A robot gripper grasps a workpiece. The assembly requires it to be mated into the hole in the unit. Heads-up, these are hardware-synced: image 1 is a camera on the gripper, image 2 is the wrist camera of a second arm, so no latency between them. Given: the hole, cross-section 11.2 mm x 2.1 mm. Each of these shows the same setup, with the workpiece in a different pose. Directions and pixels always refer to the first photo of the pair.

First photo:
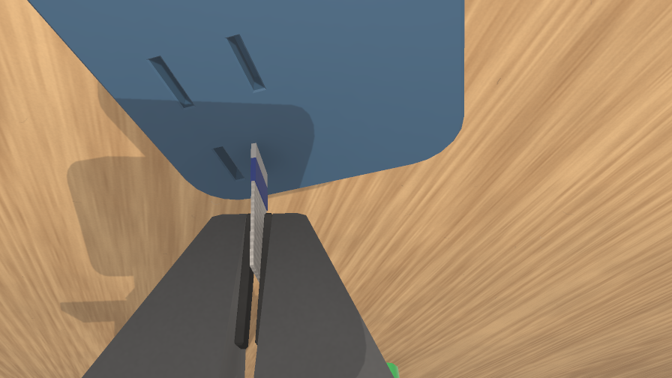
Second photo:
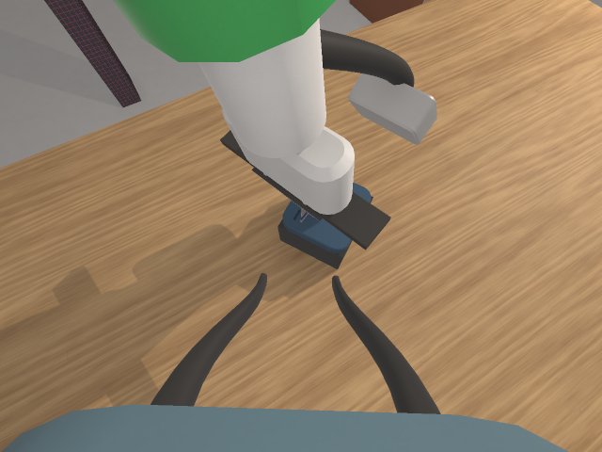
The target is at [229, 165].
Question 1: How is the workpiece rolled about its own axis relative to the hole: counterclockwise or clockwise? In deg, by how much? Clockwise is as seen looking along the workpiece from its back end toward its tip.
clockwise, 8°

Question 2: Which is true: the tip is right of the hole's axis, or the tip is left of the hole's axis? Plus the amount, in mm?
right, 6 mm

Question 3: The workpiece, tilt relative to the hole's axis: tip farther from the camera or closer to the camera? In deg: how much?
farther, 2°

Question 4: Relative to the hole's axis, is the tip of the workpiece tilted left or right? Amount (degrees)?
left, 1°
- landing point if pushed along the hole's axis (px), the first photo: [259, 158]

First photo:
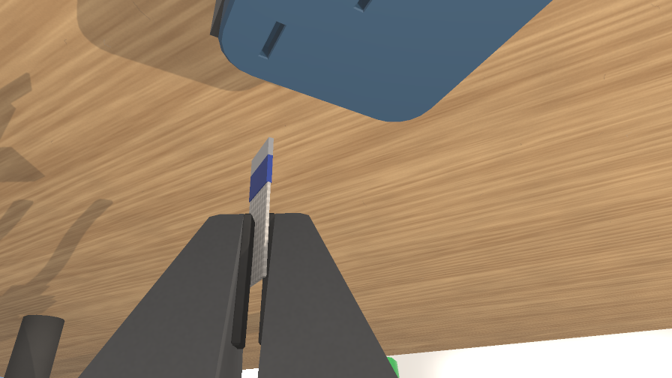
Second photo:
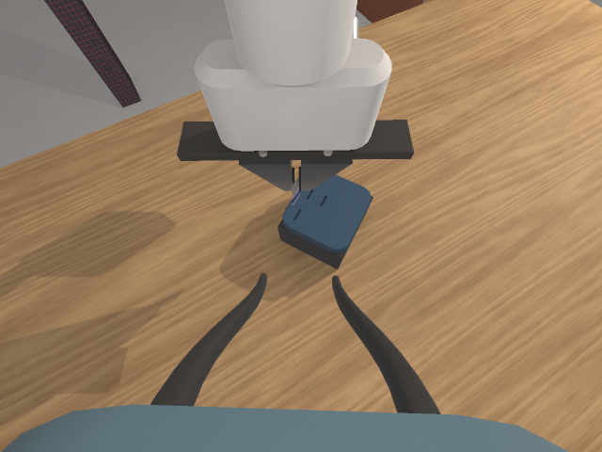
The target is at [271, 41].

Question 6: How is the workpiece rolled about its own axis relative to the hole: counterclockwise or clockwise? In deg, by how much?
0°

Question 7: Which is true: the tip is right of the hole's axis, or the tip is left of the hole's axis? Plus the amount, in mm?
0 mm

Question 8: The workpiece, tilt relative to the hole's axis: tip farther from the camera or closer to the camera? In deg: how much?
closer, 2°

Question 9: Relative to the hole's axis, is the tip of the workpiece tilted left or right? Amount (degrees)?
left, 1°
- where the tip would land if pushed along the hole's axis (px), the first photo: [270, 49]

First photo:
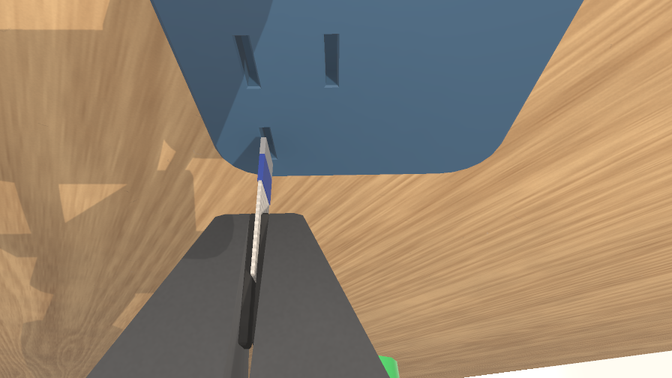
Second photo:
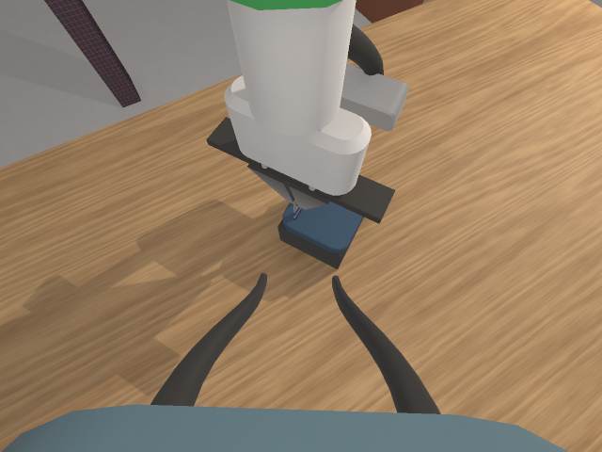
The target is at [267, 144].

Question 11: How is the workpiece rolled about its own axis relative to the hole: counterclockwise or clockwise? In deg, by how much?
0°

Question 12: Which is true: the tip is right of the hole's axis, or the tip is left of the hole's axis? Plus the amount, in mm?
0 mm

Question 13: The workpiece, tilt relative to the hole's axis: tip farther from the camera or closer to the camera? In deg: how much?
0°

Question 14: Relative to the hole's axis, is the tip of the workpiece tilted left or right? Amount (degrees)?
0°
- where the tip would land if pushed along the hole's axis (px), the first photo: [267, 144]

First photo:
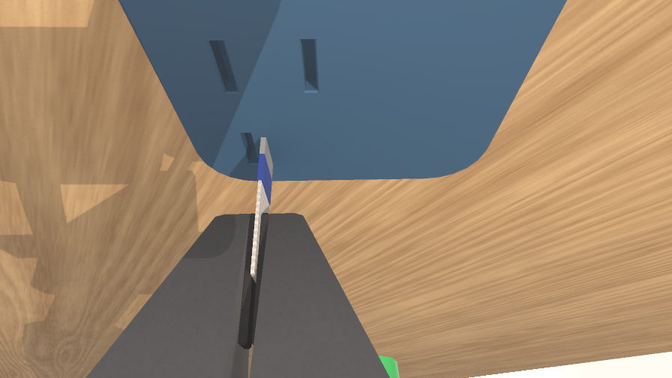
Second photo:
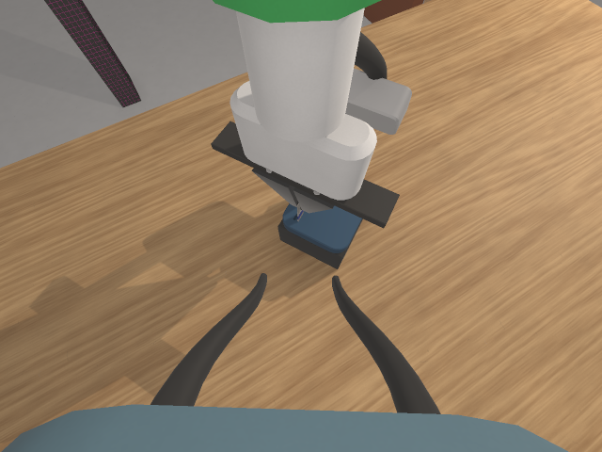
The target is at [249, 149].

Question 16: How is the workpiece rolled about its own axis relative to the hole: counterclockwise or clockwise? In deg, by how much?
0°

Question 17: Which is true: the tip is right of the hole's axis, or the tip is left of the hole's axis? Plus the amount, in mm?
right, 4 mm

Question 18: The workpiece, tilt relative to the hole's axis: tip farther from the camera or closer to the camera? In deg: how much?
0°

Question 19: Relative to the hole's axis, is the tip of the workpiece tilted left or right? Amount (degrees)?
0°
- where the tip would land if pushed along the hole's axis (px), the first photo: [267, 150]

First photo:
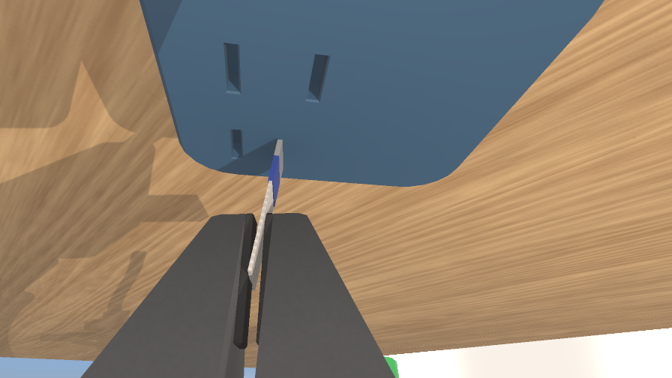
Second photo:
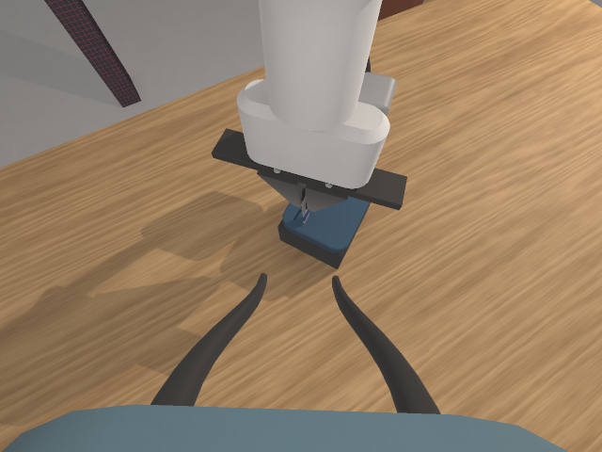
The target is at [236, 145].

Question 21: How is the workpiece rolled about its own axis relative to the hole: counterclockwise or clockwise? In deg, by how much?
counterclockwise, 5°

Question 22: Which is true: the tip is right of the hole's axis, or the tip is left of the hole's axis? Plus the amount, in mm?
right, 9 mm

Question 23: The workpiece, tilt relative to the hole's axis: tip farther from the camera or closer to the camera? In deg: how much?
farther, 5°

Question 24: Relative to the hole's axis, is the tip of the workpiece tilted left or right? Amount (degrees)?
right, 8°
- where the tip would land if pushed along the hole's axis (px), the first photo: [280, 150]

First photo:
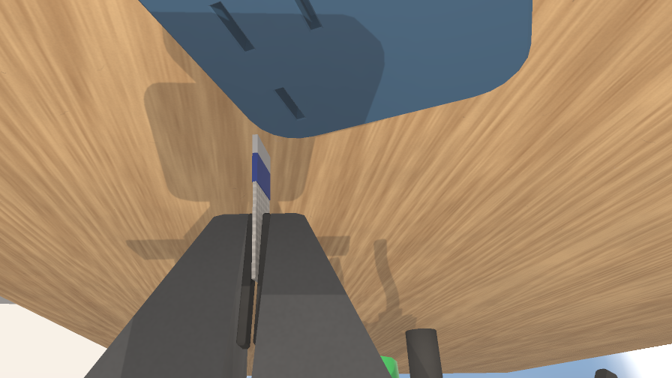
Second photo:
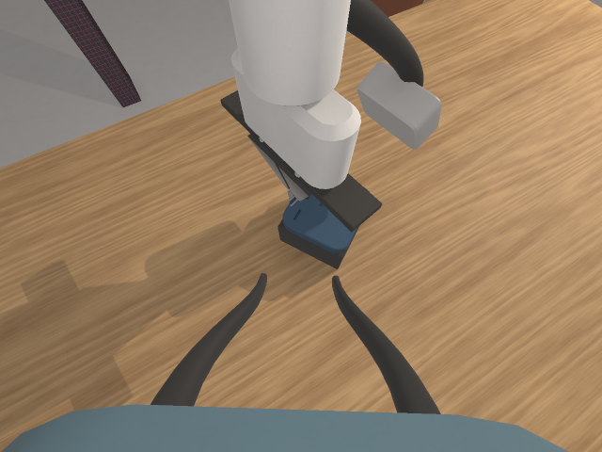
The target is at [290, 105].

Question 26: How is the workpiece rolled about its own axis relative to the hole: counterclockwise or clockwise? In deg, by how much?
clockwise, 15°

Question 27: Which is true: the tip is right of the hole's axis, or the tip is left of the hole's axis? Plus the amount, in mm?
left, 6 mm

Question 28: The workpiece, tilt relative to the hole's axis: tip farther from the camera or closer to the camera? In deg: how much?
closer, 5°

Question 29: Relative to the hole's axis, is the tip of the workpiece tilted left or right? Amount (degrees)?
left, 3°
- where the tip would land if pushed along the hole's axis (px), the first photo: [265, 99]
